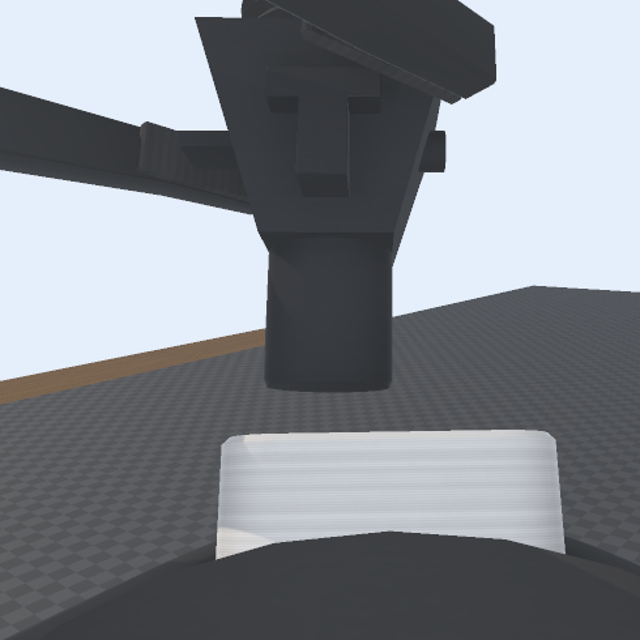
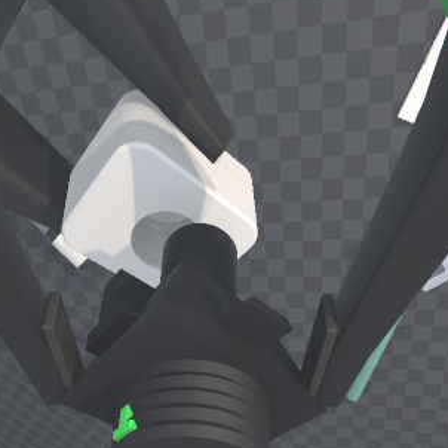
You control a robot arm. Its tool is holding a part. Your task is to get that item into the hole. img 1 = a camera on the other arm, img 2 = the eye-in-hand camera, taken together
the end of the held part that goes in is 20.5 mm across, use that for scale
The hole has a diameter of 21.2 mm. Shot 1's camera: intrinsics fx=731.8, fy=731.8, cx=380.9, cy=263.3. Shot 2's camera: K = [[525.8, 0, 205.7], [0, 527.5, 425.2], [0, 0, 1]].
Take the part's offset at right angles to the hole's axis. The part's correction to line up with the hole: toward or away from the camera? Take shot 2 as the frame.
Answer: Away

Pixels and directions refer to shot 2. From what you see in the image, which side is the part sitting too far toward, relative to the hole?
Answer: The right

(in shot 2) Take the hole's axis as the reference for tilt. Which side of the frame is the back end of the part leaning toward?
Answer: Left
